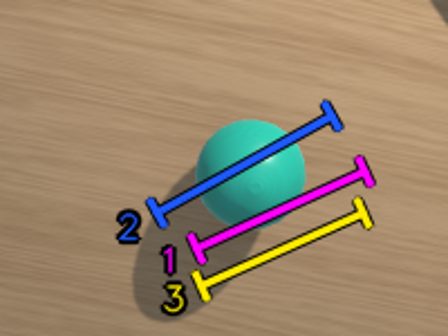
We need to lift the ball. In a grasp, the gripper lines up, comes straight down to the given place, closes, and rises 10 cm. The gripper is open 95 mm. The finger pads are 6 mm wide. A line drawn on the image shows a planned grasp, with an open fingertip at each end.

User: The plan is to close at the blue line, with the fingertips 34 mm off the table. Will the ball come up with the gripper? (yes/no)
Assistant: yes
